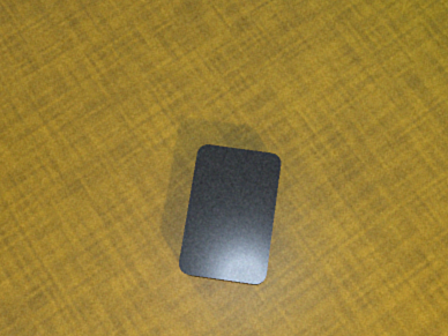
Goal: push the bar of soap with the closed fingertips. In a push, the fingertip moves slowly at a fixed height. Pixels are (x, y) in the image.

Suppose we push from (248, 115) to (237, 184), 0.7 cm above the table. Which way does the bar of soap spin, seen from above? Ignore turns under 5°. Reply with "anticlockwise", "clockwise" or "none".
none
